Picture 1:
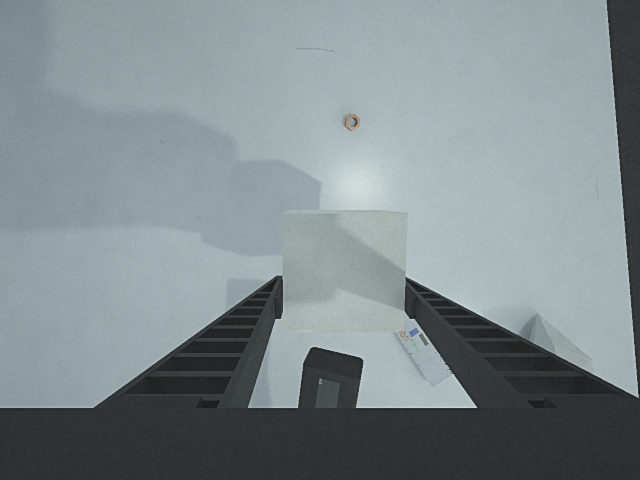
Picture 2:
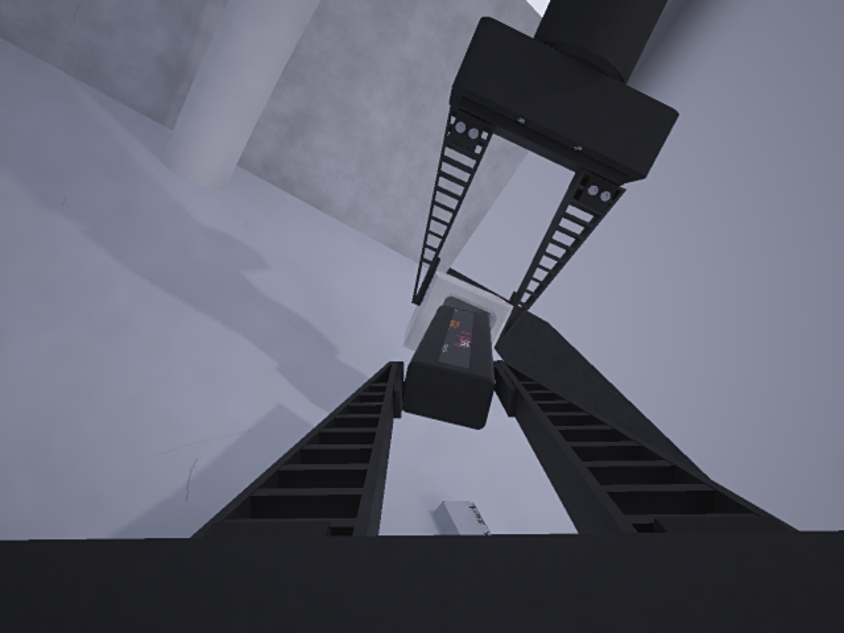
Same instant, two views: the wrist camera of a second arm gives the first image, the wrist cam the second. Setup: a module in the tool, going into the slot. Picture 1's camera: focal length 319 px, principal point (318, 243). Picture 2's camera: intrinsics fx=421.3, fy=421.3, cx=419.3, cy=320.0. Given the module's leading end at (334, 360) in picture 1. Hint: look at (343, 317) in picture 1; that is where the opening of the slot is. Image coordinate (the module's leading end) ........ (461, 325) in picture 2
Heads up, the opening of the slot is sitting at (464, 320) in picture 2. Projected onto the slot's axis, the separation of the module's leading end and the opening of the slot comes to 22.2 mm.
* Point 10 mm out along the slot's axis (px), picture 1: (343, 337)
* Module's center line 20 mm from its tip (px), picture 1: (329, 395)
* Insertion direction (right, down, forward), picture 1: [0.00, -0.99, -0.13]
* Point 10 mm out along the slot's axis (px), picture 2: (466, 324)
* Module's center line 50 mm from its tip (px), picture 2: (455, 352)
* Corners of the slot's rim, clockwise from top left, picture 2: (447, 294), (495, 315), (480, 346), (433, 326)
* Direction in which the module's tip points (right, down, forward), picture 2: [0.14, -0.22, 0.97]
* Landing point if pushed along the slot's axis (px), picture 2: (457, 318)
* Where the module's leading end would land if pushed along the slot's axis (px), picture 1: (334, 317)
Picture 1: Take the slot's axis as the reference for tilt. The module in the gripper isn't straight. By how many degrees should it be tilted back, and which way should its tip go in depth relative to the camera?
5°, tip away from the camera
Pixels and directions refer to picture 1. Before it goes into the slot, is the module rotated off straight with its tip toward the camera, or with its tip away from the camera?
It's rotated with its tip toward the camera.
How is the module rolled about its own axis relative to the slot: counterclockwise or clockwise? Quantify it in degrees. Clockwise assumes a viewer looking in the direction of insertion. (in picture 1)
Counterclockwise, 13°
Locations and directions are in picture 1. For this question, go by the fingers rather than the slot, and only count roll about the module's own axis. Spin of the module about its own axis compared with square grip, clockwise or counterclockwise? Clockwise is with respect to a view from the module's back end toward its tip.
Clockwise
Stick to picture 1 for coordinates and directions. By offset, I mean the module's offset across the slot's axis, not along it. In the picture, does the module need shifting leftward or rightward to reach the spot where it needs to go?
It needs shifting rightward.
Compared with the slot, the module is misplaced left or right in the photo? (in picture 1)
Left
